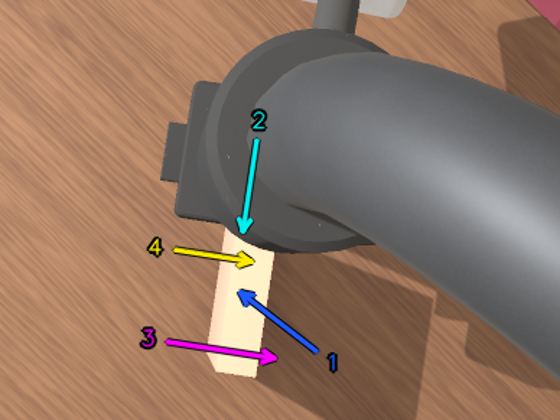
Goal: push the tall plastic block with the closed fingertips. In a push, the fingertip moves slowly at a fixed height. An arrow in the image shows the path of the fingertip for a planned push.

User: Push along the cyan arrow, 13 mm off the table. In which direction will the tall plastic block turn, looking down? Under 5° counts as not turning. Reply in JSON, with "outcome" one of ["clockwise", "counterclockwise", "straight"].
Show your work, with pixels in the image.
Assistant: The push goes from [256, 140] to [242, 231].
In the image, it goes mostly down.
The center of mass is at [239, 293]. Projected to the push's height, it's at [234, 291].
The push's line passes through the center of mass.
Pushing down, through the center of mass, slides it with almost no turn.
Answer: {"outcome": "straight"}
